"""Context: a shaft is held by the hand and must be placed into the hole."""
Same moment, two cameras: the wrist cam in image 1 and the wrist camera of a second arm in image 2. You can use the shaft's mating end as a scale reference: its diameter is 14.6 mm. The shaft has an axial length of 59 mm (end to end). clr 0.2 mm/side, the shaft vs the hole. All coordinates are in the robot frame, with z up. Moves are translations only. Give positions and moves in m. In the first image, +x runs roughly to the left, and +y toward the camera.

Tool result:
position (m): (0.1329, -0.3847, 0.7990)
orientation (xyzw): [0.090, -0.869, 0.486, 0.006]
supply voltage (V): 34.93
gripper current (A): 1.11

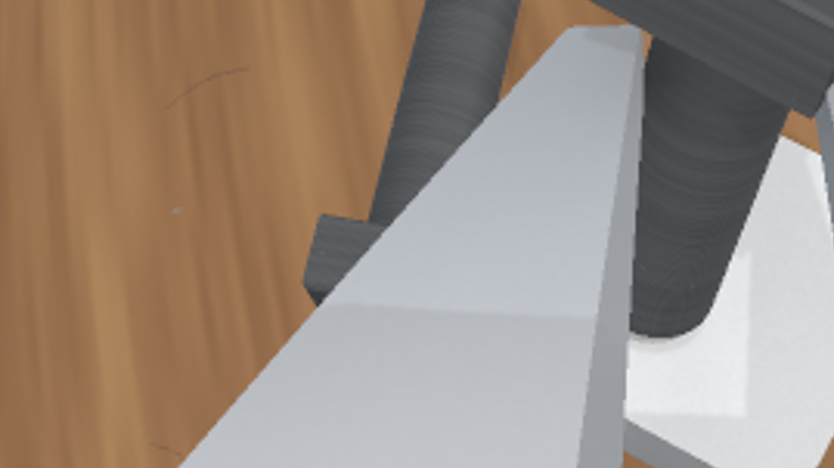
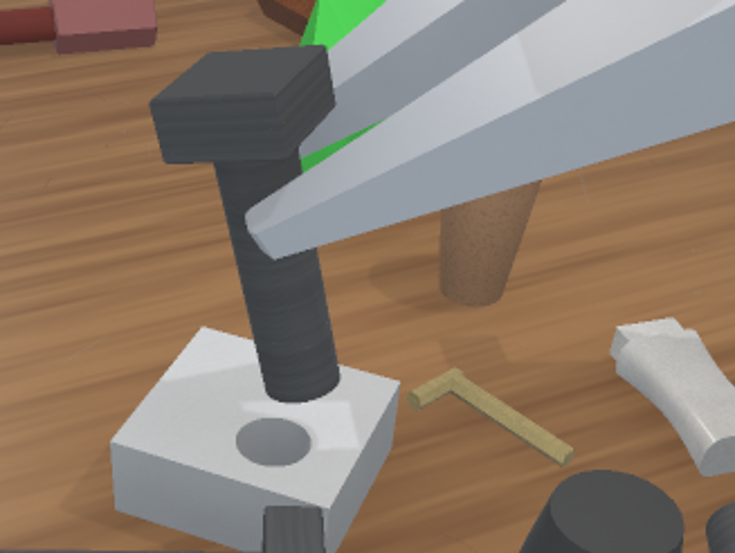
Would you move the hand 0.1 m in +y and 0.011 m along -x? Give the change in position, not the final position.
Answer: (-0.0110, 0.1000, 0.0000)

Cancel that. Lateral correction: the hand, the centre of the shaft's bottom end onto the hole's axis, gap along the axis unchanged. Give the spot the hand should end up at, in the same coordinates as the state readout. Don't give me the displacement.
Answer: (0.1336, -0.3897, 0.7990)
